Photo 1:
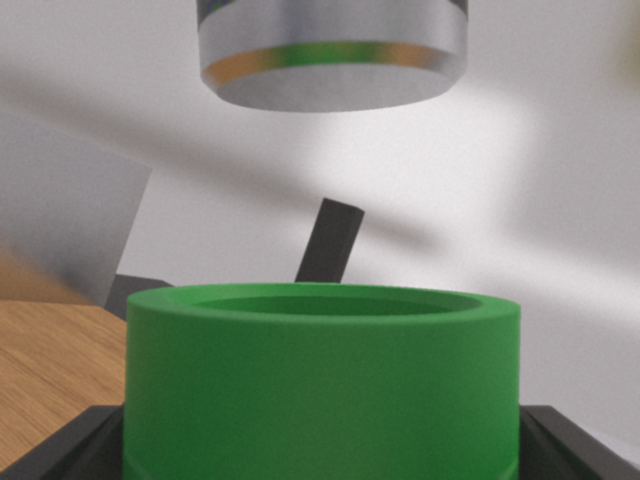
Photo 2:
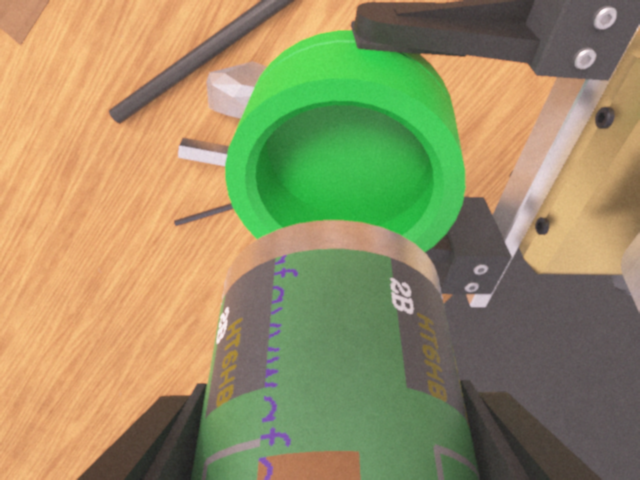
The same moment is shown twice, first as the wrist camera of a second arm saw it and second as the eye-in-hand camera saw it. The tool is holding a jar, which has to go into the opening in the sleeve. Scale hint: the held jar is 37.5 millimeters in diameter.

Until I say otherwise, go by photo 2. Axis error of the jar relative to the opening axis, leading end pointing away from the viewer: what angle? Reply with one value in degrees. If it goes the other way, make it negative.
-3

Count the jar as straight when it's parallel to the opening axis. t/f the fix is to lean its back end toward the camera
true

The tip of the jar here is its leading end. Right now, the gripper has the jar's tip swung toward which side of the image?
Left

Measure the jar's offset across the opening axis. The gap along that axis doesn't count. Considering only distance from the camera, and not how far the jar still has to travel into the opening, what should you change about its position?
Move it farther from the camera

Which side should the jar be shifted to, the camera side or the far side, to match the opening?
The far side, 0.8 mm.
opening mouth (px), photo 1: x=323, y=295
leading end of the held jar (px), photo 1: x=333, y=94
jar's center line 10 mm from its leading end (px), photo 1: x=331, y=22
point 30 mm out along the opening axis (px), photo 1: x=328, y=88
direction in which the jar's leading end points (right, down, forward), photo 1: [0.03, 0.99, 0.10]
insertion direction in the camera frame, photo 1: [-0.02, 1.00, -0.01]
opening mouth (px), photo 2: x=342, y=191
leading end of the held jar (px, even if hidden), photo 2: x=331, y=287
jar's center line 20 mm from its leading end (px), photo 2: x=333, y=391
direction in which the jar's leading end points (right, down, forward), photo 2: [0.00, -0.73, 0.68]
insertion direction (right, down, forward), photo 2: [0.10, -0.68, 0.72]
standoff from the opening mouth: 29.3 mm
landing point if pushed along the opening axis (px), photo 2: x=342, y=189
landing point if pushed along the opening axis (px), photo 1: x=329, y=295
